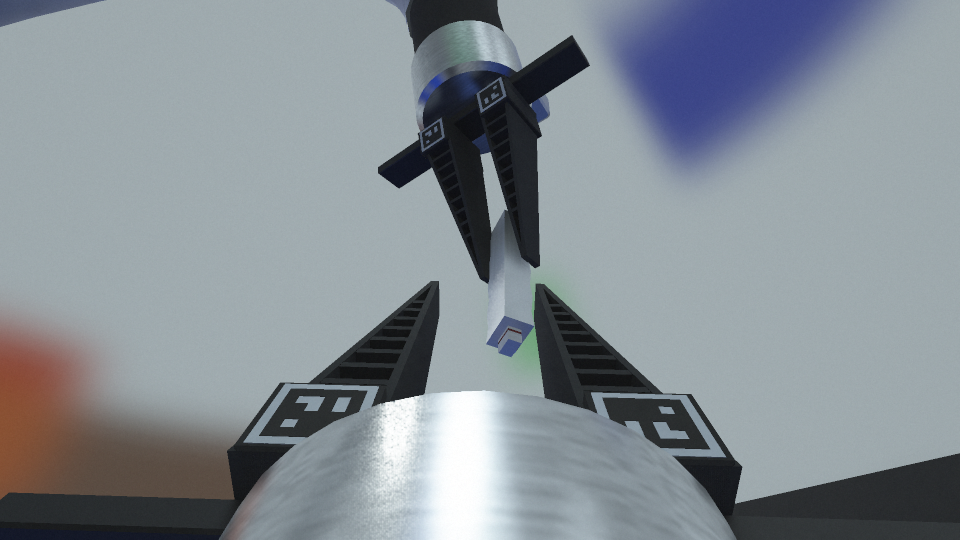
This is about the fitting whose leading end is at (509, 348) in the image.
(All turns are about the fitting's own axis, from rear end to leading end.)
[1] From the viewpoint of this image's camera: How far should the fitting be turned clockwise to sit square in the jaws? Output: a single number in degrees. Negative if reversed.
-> 31
